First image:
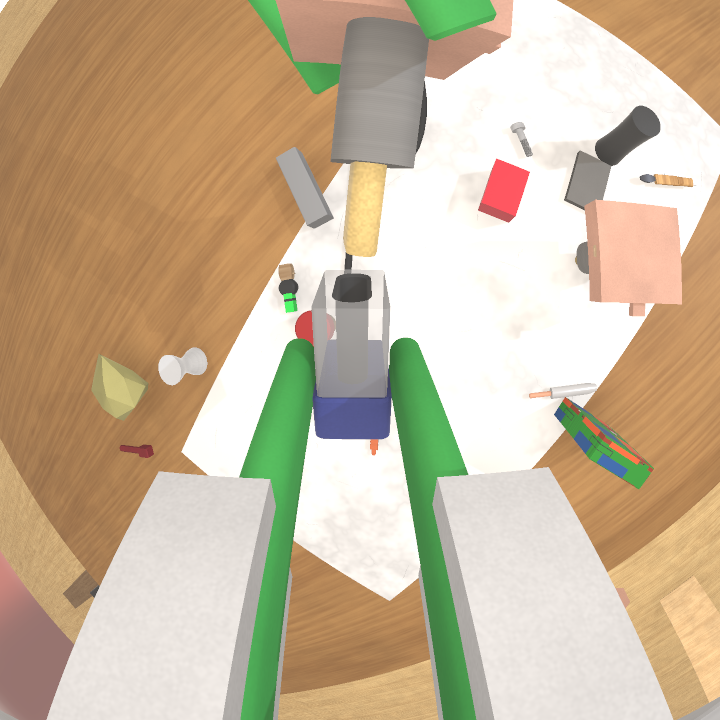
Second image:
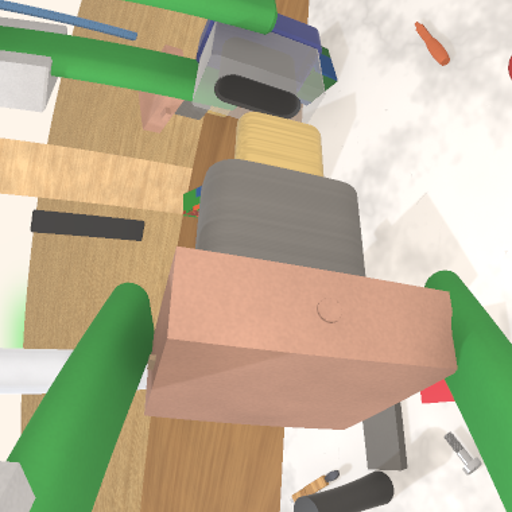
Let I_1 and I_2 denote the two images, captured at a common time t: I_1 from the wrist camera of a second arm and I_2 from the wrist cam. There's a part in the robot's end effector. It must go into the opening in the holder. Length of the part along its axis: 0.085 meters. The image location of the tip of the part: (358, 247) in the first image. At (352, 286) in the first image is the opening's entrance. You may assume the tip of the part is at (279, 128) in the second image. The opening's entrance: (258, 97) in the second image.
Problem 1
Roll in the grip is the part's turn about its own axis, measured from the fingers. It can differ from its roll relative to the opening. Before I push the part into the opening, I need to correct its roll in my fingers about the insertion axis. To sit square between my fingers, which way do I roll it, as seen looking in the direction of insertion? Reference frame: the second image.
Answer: Counterclockwise

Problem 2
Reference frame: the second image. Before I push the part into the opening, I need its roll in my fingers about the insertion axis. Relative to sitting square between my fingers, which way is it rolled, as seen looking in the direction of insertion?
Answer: Clockwise

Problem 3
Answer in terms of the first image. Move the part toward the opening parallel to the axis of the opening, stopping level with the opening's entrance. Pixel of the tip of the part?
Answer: (358, 278)

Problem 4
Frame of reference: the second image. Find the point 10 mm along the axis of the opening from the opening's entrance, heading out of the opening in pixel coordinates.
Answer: (258, 115)

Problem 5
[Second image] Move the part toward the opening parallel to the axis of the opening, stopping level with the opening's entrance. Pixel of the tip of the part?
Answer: (278, 108)

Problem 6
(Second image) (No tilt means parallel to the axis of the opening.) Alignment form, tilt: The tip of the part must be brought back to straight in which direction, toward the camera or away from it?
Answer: The tip must be brought back 6° away from the camera.

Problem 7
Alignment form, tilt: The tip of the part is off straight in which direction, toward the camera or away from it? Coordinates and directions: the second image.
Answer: The tip is off straight by 6° toward the camera.

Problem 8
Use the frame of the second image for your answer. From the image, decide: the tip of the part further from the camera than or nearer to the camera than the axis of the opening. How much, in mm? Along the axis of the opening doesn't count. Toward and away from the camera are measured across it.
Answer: 4.7 mm further

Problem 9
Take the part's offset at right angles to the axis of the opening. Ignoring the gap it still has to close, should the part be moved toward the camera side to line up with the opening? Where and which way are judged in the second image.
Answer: Yes

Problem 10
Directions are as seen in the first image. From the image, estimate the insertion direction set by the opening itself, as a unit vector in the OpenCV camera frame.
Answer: [0.00, 0.88, 0.48]

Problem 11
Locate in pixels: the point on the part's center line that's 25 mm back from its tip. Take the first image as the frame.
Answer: (366, 170)

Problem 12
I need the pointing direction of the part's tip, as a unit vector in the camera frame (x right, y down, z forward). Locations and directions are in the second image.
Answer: [-0.02, -0.90, 0.44]

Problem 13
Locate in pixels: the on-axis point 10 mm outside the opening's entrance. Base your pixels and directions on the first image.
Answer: (352, 254)

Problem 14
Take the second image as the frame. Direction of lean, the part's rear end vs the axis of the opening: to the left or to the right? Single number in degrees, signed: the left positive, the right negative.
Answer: 1

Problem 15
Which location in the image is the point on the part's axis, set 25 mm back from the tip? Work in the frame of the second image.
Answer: (279, 189)

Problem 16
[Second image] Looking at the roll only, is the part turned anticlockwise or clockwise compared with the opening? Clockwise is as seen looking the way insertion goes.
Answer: Anticlockwise

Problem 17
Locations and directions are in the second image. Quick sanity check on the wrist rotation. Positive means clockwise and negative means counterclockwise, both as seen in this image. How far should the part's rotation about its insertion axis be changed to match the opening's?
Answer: 6°

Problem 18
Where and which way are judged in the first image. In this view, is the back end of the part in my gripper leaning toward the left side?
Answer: No

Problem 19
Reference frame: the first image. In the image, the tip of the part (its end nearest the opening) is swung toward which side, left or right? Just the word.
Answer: left
